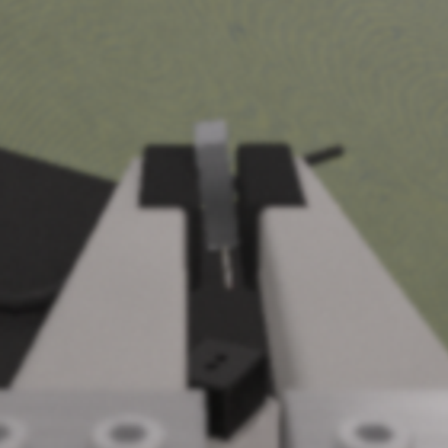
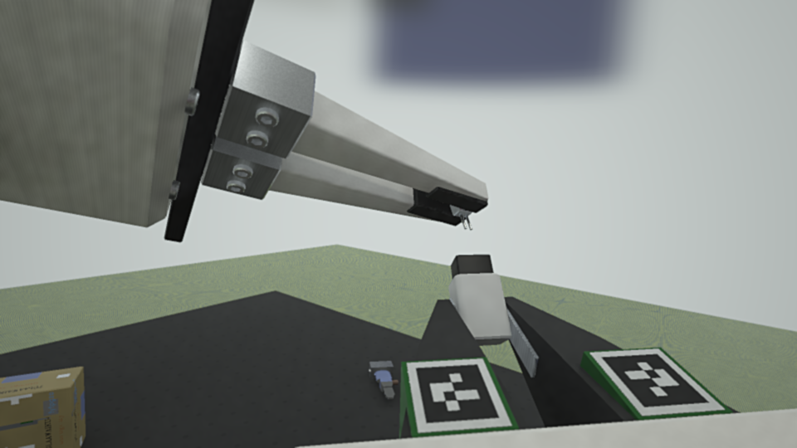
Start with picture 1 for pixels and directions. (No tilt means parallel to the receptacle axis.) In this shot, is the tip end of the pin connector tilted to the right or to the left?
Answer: It's tilted to the right.
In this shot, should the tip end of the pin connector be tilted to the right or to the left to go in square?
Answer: It should be tilted to the left.
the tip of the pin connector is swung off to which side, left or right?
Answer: right
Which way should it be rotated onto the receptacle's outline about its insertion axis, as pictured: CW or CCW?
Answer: CW
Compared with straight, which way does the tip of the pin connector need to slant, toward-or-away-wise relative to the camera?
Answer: Toward the camera
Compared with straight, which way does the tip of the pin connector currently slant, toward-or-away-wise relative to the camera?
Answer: Away from the camera
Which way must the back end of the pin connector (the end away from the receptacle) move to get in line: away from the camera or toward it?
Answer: Away from the camera
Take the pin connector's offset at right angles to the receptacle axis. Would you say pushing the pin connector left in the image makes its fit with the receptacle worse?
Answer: No
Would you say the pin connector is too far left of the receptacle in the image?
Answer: No
